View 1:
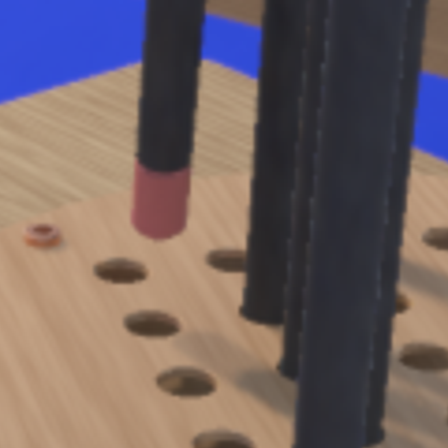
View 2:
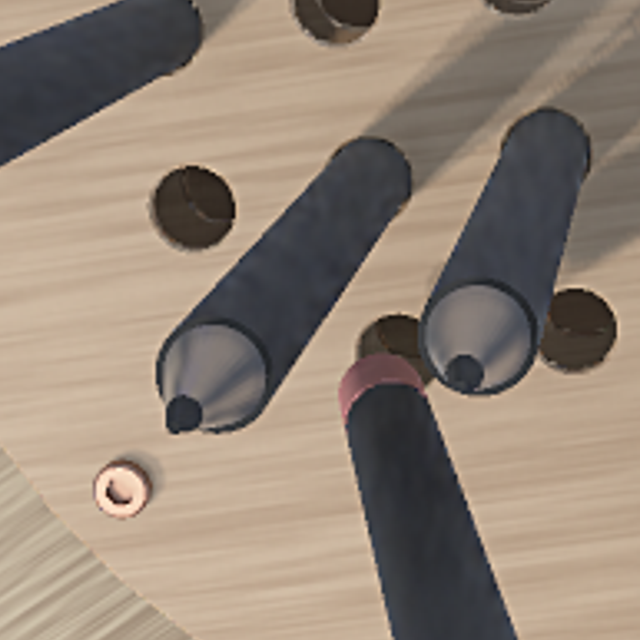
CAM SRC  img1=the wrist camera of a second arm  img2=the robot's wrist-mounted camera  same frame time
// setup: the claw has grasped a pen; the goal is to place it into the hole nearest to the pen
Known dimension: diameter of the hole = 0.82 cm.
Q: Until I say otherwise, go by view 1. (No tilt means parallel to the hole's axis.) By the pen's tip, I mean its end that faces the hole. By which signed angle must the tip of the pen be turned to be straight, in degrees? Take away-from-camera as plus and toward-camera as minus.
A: -11°
